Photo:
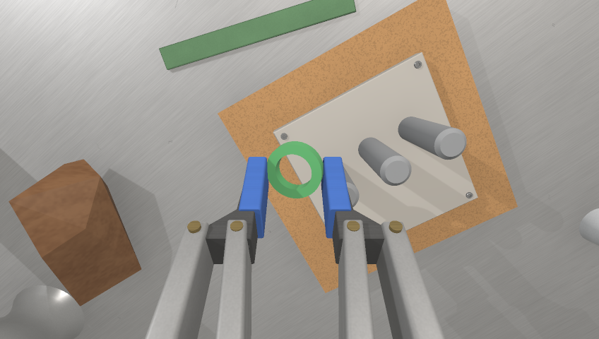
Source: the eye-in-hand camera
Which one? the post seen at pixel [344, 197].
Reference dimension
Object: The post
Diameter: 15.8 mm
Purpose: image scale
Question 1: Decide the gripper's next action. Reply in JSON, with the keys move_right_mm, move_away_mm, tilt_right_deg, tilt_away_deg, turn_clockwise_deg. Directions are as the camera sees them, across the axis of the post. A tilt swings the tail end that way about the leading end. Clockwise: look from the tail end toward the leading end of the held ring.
{"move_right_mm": 18.7, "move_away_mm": 23.0, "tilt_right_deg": 16, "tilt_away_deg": 0, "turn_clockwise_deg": 0}
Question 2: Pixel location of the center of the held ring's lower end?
[296, 168]
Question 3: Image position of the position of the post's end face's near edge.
[341, 187]
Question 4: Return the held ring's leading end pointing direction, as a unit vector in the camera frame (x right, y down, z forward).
[0.25, -0.35, 0.90]
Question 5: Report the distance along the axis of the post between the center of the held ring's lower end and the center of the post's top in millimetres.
3.7 mm
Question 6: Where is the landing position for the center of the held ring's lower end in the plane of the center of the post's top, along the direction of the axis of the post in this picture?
[296, 166]
